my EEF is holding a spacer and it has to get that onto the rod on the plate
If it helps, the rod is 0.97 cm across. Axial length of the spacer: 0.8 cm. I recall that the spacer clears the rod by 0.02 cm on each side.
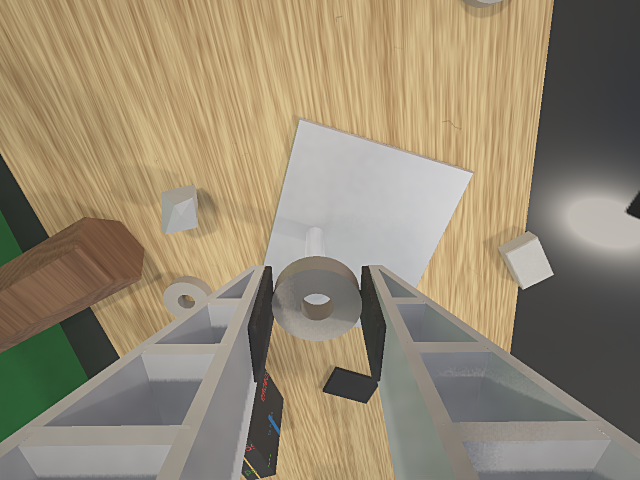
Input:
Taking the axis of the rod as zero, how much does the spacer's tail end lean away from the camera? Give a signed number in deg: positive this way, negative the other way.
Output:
2
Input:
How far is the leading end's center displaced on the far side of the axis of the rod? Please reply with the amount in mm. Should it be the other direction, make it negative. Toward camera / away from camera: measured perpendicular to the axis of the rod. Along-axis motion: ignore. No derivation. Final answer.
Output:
-13
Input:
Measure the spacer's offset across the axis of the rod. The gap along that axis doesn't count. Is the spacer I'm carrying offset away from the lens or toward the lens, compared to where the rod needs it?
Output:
It's offset toward the lens.
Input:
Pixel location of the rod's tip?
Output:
(314, 290)
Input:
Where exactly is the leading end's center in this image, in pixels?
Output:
(317, 292)
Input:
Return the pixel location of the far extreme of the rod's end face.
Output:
(314, 300)
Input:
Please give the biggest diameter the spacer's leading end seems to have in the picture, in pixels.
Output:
84 px
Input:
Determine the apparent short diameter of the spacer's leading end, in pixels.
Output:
68 px
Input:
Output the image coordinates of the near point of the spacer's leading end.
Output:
(317, 255)
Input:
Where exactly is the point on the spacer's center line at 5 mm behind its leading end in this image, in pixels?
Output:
(316, 302)
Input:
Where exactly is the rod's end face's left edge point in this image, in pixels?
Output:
(302, 290)
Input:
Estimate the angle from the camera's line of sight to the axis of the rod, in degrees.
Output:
34°
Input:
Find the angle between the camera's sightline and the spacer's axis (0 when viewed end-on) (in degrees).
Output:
37°
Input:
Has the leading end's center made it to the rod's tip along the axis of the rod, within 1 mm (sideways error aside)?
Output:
no
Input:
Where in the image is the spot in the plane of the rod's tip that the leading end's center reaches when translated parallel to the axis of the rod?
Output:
(316, 261)
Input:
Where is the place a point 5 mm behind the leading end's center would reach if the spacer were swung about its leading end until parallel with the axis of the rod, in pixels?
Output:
(317, 301)
